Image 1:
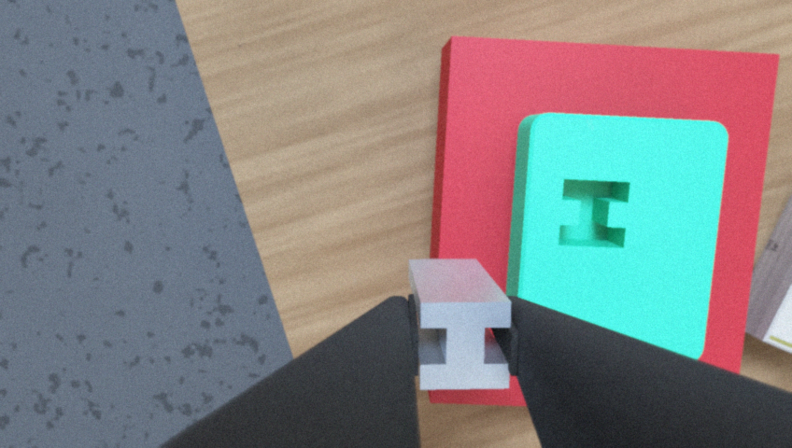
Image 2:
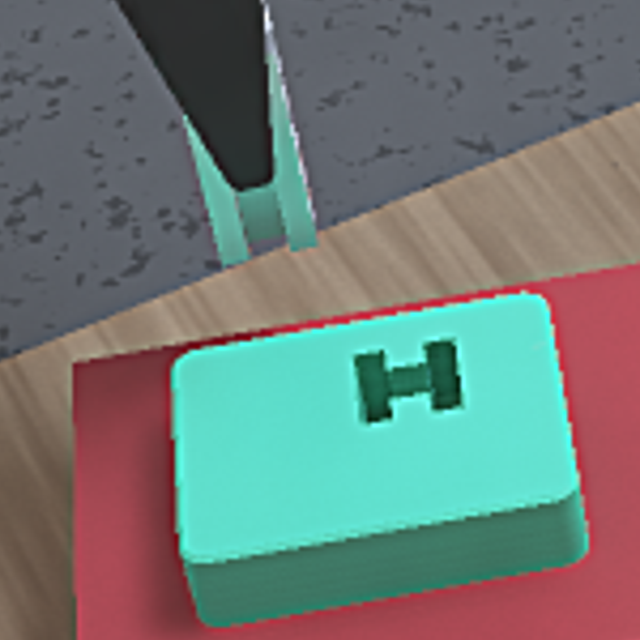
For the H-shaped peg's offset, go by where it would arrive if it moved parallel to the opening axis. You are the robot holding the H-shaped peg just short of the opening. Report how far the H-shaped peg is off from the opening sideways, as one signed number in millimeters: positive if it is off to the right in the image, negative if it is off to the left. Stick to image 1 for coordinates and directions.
-30.4 mm
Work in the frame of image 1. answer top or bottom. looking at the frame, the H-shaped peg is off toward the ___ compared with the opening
bottom
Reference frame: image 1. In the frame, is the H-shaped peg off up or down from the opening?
down
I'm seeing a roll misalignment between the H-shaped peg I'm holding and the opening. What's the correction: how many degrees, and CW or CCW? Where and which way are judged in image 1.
3° CW
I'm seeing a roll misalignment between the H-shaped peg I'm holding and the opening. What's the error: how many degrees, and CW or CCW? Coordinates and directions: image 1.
3° CCW
